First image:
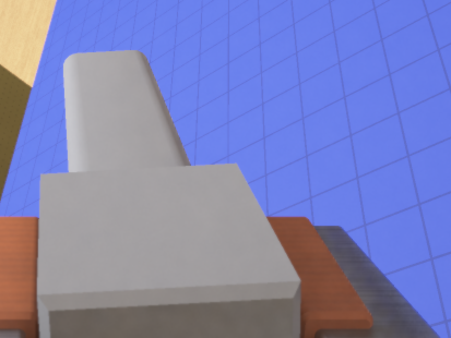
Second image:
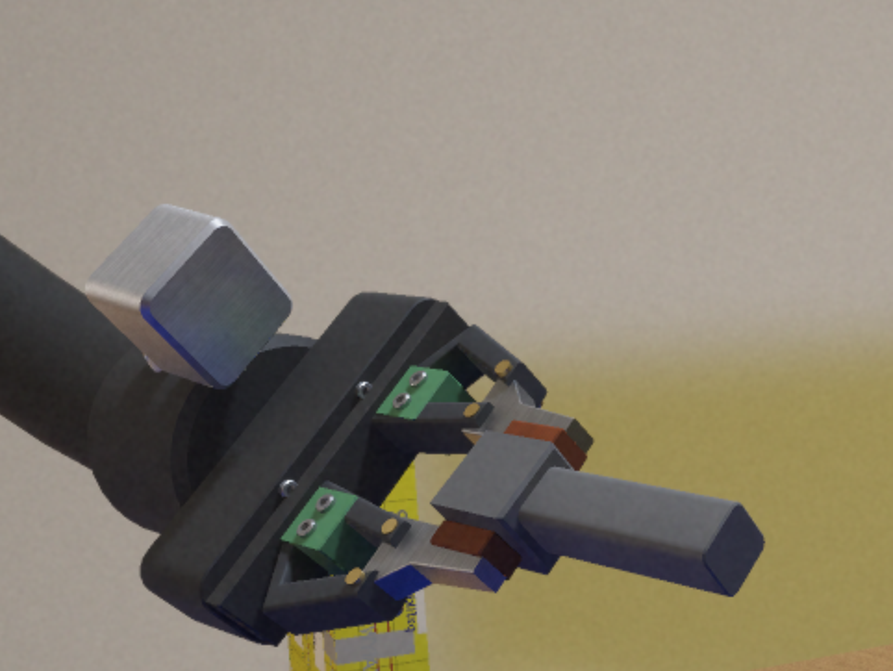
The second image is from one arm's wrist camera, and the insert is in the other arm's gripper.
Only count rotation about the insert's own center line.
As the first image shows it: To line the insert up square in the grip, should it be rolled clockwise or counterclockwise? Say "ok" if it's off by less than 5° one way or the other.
ok
